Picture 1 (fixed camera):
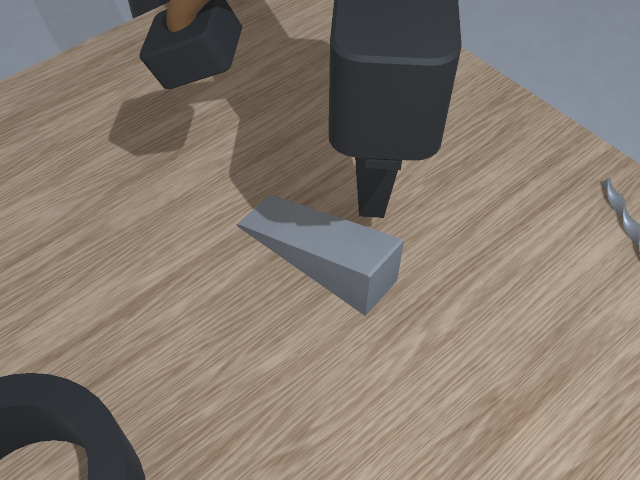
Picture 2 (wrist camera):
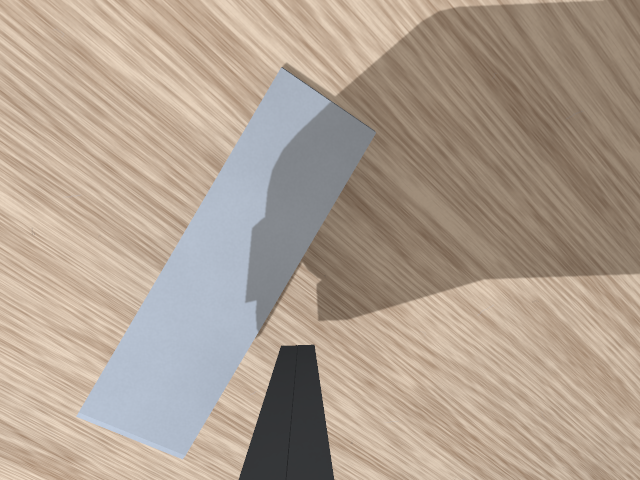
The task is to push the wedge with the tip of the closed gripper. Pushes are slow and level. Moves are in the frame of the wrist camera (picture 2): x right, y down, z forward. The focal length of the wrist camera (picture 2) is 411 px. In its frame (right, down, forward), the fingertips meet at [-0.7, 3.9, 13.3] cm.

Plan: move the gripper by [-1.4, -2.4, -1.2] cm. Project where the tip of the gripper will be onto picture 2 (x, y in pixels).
[251, 290]

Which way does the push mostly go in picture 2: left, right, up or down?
up

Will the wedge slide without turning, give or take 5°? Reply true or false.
false
